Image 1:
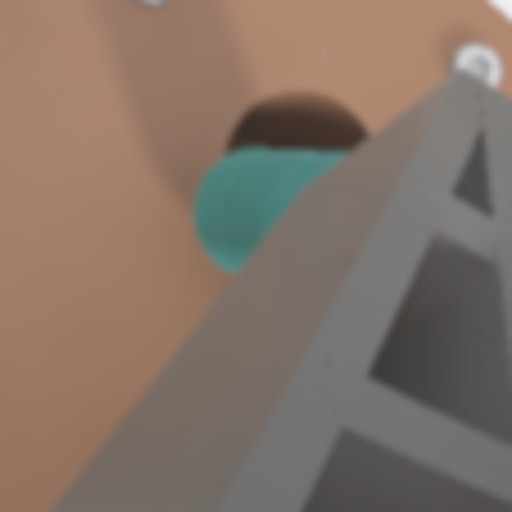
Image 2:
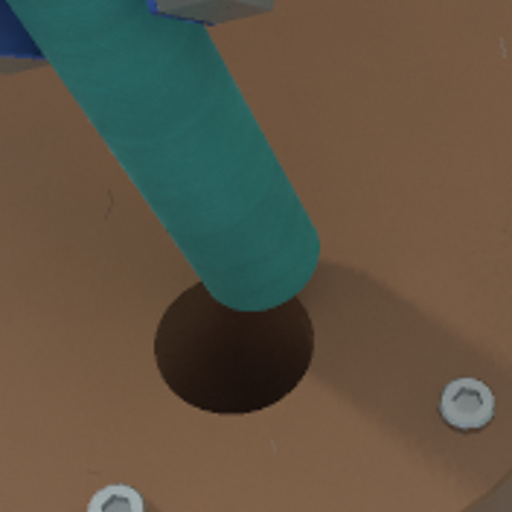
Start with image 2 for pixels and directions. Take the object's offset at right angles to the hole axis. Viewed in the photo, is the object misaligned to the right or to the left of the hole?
Right
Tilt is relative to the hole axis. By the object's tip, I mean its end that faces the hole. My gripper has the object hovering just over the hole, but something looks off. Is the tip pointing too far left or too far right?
Too far right.
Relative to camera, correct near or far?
Near
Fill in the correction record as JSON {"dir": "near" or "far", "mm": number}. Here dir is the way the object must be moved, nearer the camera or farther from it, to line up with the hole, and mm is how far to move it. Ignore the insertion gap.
{"dir": "near", "mm": 6.4}
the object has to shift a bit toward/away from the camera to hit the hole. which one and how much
toward, 6.4 mm
